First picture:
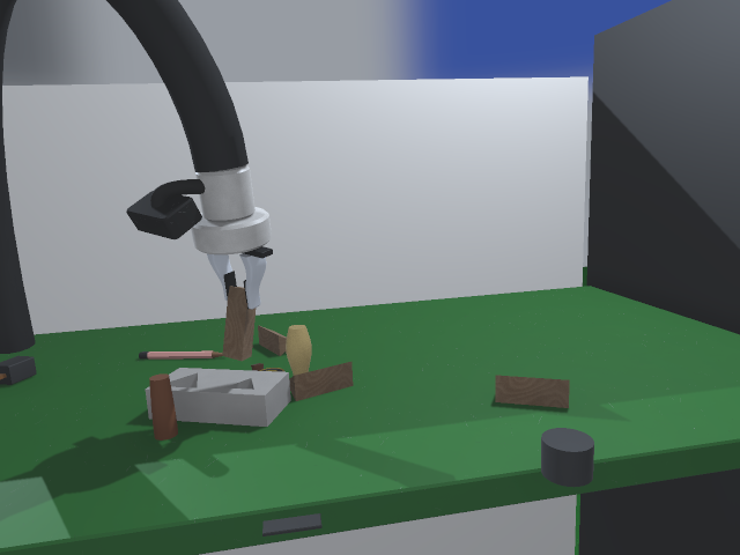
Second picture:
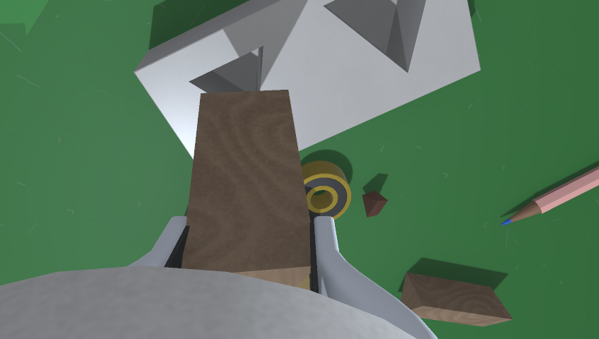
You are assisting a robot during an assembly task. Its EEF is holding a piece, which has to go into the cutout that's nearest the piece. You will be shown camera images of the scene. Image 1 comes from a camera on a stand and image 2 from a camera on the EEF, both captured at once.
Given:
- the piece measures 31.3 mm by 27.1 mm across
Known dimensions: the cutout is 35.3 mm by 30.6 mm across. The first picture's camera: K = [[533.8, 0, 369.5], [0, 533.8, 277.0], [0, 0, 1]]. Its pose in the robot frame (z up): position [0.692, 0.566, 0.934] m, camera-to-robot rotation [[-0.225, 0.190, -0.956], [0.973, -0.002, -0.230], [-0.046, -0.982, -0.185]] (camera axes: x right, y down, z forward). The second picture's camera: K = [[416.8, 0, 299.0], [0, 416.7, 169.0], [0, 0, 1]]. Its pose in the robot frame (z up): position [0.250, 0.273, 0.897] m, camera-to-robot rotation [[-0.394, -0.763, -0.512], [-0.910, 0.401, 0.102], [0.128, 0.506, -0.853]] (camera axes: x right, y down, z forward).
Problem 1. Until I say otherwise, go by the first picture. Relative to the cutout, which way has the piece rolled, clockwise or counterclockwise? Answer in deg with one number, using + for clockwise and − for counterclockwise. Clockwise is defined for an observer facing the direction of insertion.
23.1
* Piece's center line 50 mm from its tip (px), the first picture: (242, 311)
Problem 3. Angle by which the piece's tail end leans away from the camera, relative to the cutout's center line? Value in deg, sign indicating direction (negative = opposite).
7.2
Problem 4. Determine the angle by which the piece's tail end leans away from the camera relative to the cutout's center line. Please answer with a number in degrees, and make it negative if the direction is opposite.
7.2
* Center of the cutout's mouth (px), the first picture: (243, 384)
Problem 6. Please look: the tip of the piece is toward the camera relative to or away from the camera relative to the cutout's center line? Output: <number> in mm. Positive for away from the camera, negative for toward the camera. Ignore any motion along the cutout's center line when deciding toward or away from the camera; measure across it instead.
3.0
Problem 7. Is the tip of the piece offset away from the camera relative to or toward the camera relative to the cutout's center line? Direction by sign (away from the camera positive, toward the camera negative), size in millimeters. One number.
3.0
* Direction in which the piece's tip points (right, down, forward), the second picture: [-0.11, -0.68, 0.72]
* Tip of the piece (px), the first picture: (238, 357)
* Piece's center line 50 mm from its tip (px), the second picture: (249, 213)
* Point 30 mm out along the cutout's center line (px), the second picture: (236, 111)
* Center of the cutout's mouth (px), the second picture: (236, 84)
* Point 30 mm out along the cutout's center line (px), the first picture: (240, 358)
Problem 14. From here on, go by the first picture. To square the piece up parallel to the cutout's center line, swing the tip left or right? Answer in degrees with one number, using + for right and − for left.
10.3
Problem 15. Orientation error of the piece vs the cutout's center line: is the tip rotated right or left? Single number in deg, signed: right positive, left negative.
-10.3
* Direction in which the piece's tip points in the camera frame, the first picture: [-0.10, 1.00, 0.02]
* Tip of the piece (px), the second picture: (246, 112)
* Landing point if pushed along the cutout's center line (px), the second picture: (245, 85)
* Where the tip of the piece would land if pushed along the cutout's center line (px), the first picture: (241, 384)
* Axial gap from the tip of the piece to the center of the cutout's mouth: 29.8 mm
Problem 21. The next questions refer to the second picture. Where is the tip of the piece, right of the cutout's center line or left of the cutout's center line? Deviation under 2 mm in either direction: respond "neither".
Right
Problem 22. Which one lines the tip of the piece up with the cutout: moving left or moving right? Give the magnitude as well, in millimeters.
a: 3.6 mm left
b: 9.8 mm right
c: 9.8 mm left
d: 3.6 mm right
a
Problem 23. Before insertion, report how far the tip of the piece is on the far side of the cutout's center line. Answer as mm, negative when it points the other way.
0.2
